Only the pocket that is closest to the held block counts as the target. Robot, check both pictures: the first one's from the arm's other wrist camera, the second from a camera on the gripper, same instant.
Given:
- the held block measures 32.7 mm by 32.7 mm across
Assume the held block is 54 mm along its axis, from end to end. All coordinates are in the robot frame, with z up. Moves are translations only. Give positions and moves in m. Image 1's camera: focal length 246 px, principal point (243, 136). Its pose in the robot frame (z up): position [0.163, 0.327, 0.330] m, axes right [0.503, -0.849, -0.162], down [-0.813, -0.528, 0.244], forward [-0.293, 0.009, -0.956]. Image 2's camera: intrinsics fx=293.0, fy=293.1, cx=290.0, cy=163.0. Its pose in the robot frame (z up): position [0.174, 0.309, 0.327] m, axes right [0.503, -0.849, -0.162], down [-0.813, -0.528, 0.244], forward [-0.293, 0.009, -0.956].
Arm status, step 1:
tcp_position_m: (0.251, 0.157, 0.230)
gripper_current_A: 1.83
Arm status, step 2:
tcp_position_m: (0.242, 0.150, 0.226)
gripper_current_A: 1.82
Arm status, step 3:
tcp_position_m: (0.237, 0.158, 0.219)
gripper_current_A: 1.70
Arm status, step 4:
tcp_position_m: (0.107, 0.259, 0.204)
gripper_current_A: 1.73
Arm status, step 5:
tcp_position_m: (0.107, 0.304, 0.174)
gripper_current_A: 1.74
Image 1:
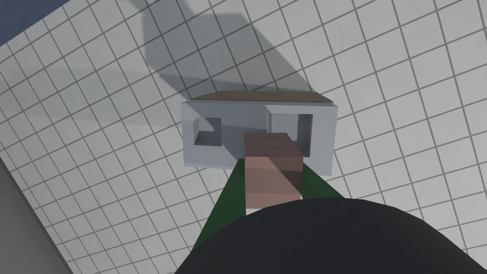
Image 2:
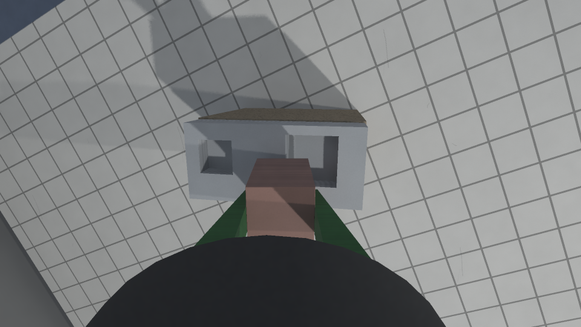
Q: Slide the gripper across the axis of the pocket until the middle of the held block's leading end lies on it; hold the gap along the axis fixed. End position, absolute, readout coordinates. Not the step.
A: (0.128, 0.295, 0.174)
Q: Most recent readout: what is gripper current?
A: 1.74 A
